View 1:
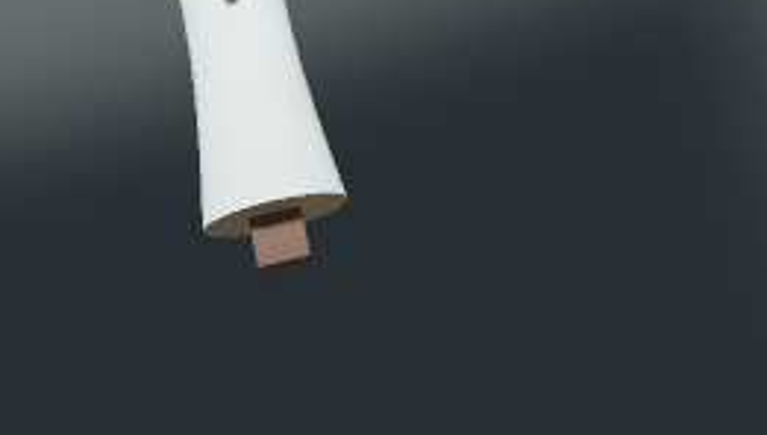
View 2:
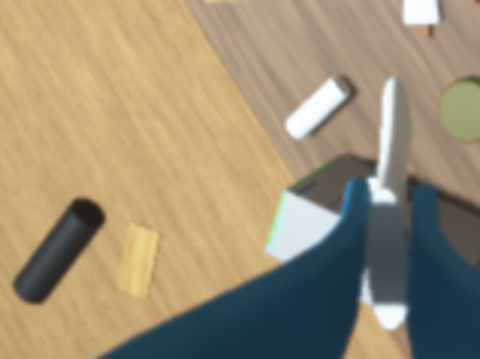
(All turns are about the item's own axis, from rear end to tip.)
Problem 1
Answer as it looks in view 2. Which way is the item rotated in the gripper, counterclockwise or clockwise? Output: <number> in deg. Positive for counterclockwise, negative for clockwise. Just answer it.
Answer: 8
